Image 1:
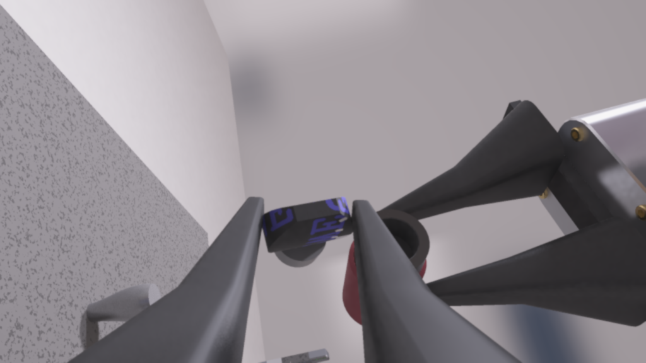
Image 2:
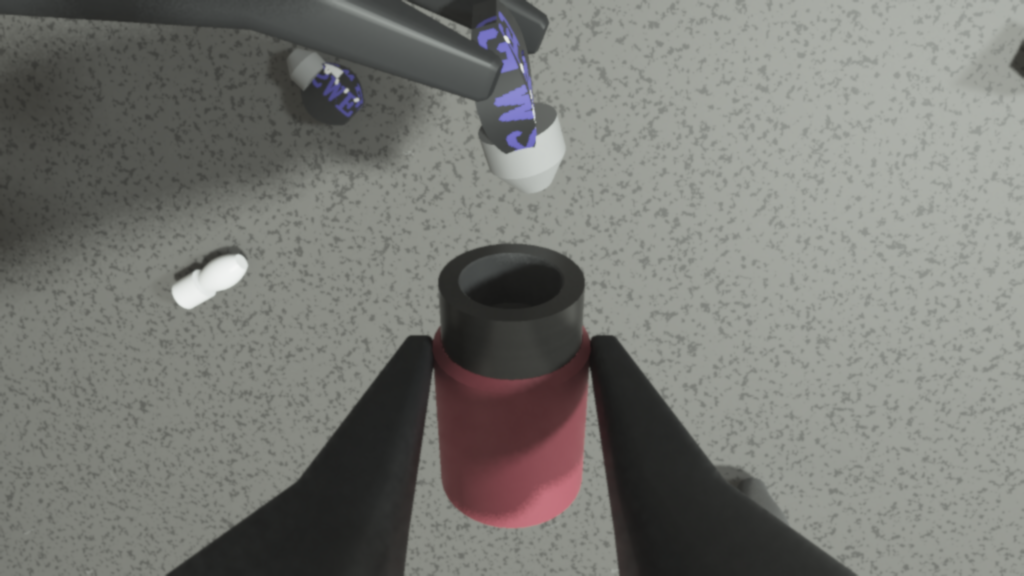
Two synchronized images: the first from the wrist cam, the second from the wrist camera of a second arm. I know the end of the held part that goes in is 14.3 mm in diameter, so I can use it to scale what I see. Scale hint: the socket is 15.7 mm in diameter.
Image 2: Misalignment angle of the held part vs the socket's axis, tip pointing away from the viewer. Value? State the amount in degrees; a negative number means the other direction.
7
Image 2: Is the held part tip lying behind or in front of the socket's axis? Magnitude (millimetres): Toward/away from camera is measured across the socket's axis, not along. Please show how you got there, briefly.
Image 2: tip at x=534, y=182, socket at x=511, y=279
Image 1: tip at x=293, y=248, socket at x=393, y=239
Let g be the gap along the axis, d the offset away from image 2's camera, and s the offset to the right in image 2
s ≈ 3.7 mm
In image 2 it looks 17.9 mm out along the axis: 0.85 g + 0.53 d - 0.01 s = 17.9
In image 1 it looks -11.3 mm out along the axis: 0.54 g - 0.49 d + 0.69 s = -11.3
Solving: g = 2.1 mm, d = 30.5 mm
=> behind, 30.5 mm
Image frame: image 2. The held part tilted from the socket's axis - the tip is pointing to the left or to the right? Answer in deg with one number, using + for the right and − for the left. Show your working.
Tip at x=534, y=182
30 mm back along its center line: x=489, y=28
If it were straight, that would be at x=537, y=15
The difference has a component of 48.3 px to the left
At about 6.14 px/mm, that's 48.3 / 6.14 = 7.9 mm
Its rear end leans asin(7.9 / 30) = 15° that way, so its tip points to the right
=> 15
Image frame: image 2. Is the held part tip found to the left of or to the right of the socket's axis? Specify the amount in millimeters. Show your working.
Tip at x=534, y=182, socket at x=511, y=279
Gap along the axis ≈ 2.0 mm
Pushed straight in, it lands at x=534, y=192
Its miss has a component of 21.9 px to the right
Scale that way ≈ 5.88 px/mm
Offset = 21.9 / 5.88 = 3.7 mm
=> right, 3.7 mm
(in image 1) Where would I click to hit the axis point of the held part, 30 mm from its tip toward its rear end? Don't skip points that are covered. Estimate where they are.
x=314, y=213
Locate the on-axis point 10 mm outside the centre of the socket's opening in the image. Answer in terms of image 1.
x=398, y=221
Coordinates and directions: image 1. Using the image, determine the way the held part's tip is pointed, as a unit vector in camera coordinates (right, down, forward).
[-0.22, 0.41, 0.89]
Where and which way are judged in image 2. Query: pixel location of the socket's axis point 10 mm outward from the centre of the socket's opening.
x=511, y=221
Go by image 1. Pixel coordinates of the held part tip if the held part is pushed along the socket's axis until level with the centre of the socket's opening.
x=293, y=252
